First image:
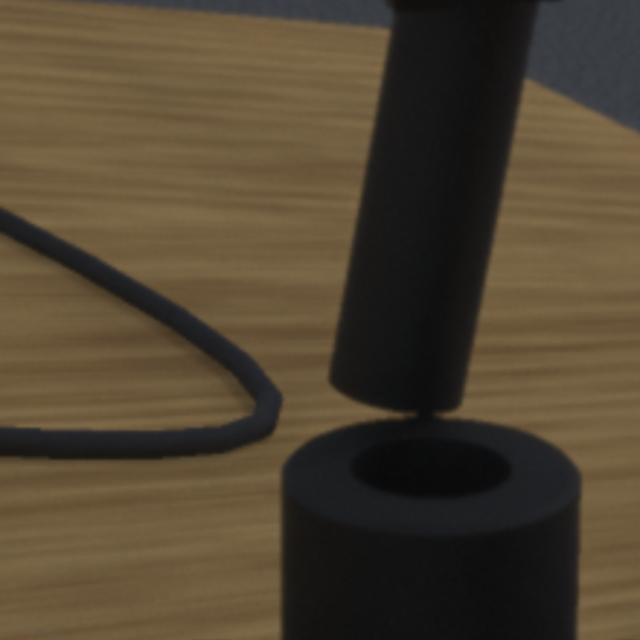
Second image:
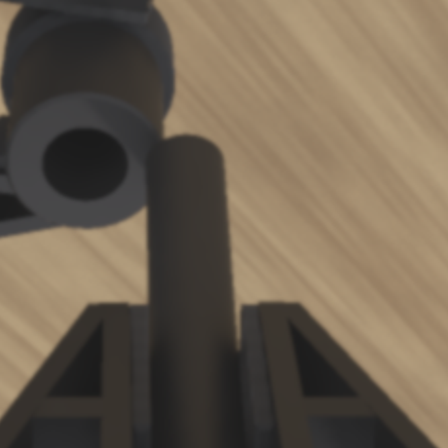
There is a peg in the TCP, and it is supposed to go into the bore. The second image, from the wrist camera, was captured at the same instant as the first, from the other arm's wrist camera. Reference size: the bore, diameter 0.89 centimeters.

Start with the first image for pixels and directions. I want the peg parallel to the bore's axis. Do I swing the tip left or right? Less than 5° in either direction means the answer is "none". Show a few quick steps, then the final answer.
Tip at [395, 389]
20 mm back along its center line: [456, 62]
If it were straight, that would be at [397, 58]
The difference has a component of 58.5 px right
At about 17.52 px/mm, that's 58.5 / 17.52 = 3.3 mm
Its back end leans asin(3.3 / 20) = 9° that way, so its tip points left
Answer: Right
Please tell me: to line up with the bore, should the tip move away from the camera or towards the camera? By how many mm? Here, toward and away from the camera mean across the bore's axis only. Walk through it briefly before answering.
The first image: tip at [395, 389], bore at [430, 467]
The second image: tip at [185, 163], bore at [85, 164]
Let g be the gap along the axis, d the offset away from the first image's camera, and s the offset to the right in the first image
s ≈ -2.1 mm
In the first image it looks 4.5 mm out along the axis: 0.93 g + 0.37 d = 4.5
In the second image it looks 10.1 mm across the axis (right is positive): 0.99 d - 0.1 s = 10.1
Solving: g = 0.9 mm, d = 10.0 mm
Answer: 10.0 mm towards
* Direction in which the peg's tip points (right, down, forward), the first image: [-0.17, 0.96, 0.21]
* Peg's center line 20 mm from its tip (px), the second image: [191, 313]
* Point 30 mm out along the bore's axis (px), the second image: [78, 357]
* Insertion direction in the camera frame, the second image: [0.01, -0.42, 0.91]
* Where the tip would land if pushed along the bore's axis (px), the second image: [184, 159]
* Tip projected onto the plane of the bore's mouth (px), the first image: [394, 402]
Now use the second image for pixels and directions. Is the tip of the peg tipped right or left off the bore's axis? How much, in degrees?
0°
